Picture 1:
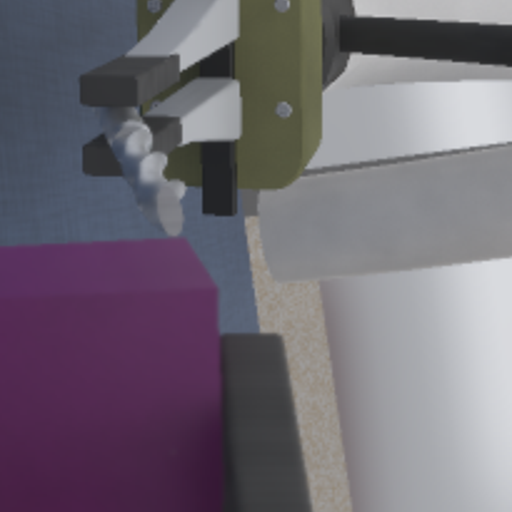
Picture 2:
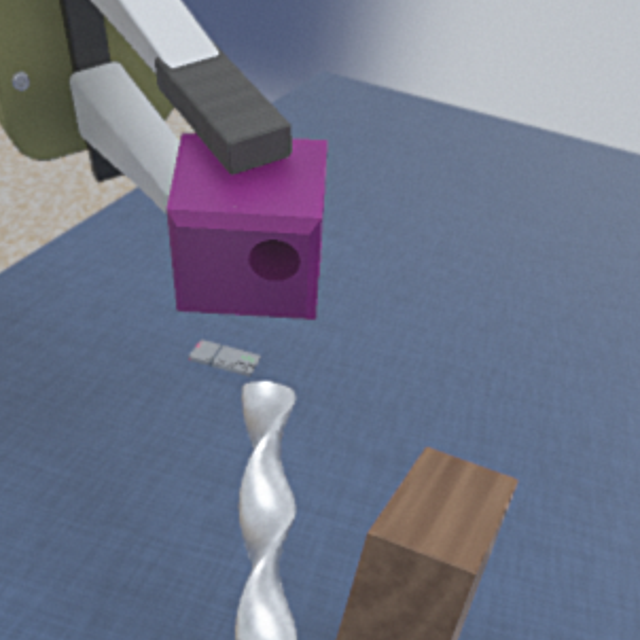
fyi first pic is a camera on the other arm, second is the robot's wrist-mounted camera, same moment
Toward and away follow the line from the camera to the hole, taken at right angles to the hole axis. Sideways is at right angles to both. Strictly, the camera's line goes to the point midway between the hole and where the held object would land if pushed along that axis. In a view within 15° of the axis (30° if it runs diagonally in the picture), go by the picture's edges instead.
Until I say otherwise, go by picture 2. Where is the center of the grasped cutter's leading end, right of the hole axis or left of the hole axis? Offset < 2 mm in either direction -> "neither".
neither

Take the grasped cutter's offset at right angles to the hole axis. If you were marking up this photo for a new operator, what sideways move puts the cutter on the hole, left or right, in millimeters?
Left, 2 mm

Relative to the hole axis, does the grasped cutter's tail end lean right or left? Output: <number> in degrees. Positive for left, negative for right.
-4

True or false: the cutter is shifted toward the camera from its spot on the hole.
True

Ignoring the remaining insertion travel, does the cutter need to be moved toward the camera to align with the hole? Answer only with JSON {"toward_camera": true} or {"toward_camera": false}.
{"toward_camera": false}
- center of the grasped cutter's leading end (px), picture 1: [170, 211]
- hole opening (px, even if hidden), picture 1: [111, 308]
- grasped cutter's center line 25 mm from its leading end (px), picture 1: [151, 177]
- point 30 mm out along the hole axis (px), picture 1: [96, 255]
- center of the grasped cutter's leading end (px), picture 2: [268, 390]
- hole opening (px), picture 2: [274, 260]
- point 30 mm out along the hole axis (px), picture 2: [262, 366]
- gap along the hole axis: 49 mm
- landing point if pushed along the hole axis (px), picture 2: [288, 205]
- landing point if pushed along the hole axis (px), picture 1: [217, 282]

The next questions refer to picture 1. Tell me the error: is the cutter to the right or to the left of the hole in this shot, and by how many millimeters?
To the right, 14 millimeters
